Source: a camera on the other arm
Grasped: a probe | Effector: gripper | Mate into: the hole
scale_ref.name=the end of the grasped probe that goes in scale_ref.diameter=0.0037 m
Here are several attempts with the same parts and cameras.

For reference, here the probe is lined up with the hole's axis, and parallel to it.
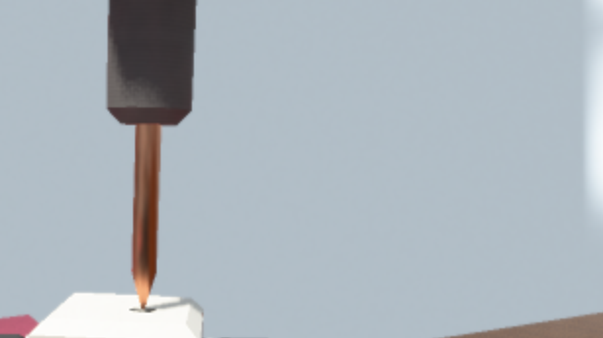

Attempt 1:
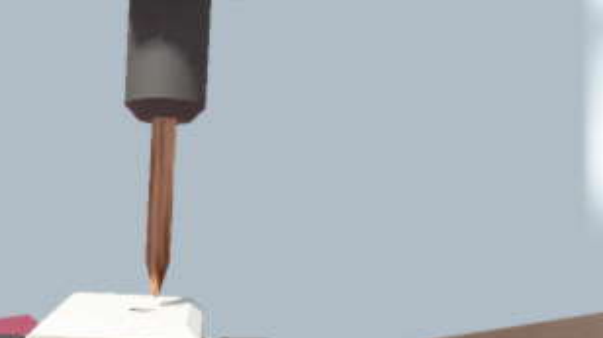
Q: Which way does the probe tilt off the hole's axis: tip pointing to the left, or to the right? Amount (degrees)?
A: left, 1 deg

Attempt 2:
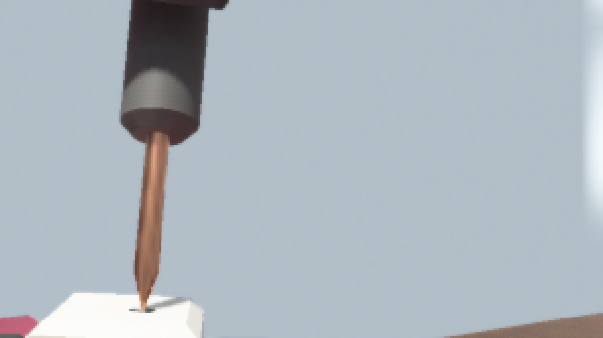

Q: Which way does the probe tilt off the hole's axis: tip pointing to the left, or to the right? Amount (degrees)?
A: left, 3 deg

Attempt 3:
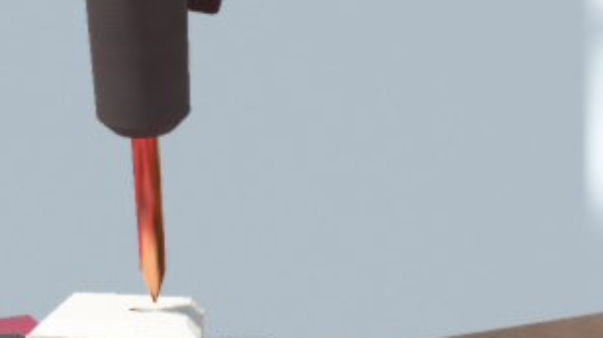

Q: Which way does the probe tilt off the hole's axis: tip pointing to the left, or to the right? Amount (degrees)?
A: right, 5 deg

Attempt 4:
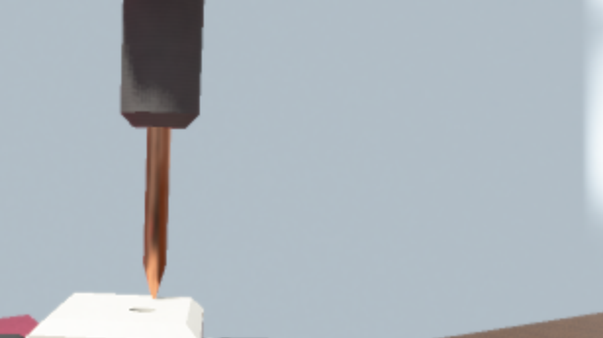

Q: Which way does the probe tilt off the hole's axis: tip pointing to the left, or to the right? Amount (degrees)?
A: 0 deg

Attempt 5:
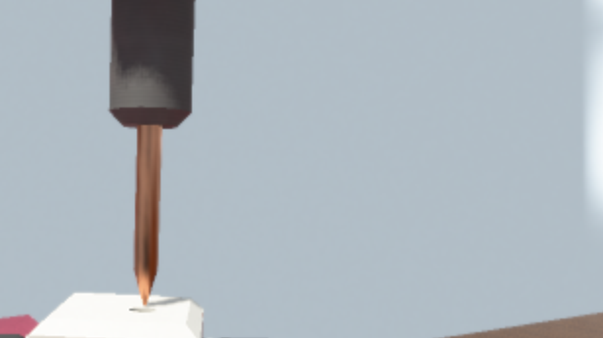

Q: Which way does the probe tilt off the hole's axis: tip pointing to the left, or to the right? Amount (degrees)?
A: 0 deg

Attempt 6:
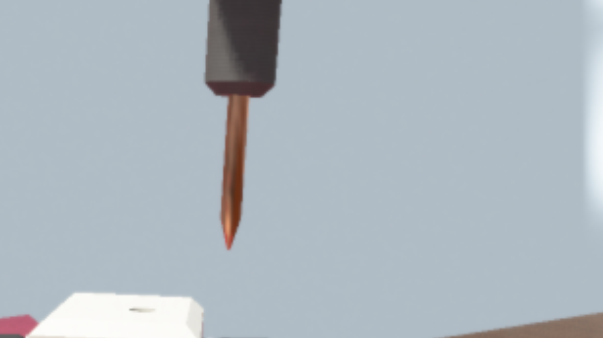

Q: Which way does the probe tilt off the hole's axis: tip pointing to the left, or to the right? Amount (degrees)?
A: left, 1 deg

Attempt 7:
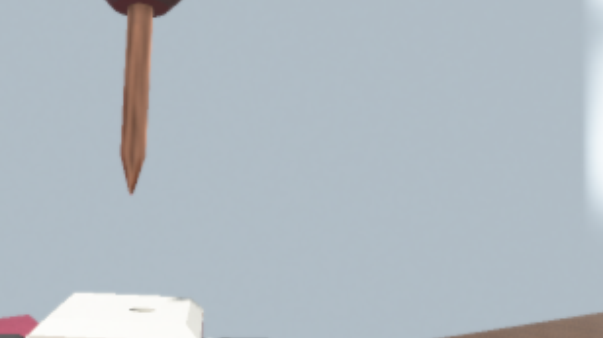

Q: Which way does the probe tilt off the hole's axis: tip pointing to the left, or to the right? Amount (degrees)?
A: left, 1 deg
